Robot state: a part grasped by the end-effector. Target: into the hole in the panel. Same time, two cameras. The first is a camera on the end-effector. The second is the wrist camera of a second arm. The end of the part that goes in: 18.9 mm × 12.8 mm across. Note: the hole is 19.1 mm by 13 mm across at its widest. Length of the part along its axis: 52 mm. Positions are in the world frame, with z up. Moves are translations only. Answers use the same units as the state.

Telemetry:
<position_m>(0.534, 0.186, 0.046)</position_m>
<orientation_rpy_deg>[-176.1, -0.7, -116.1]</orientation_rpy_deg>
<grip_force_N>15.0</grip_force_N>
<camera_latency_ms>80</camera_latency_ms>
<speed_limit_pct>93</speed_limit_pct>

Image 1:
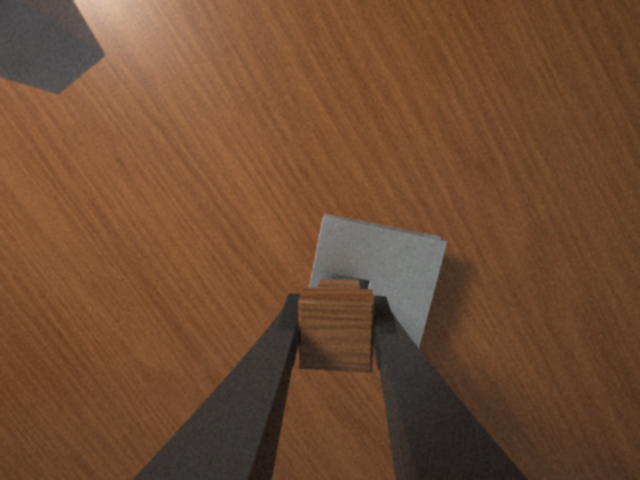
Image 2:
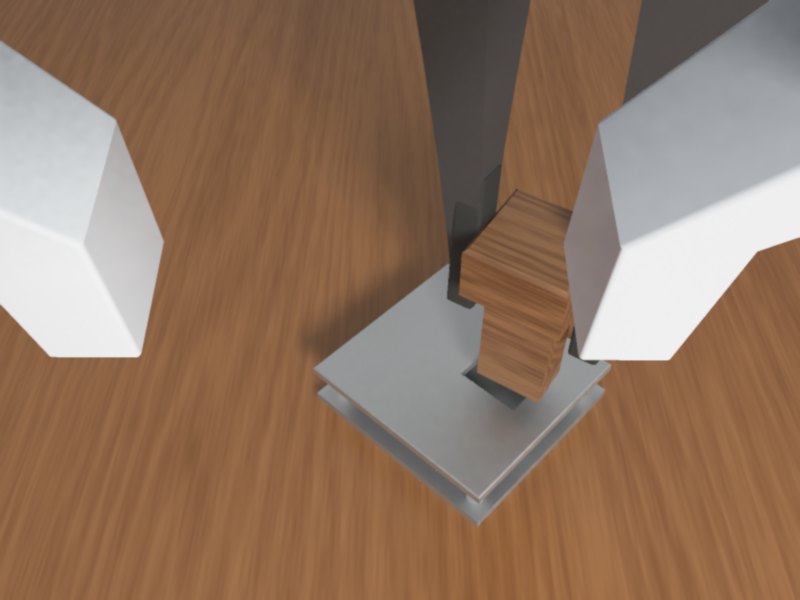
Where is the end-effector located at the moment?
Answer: (0.534, 0.186, 0.046)
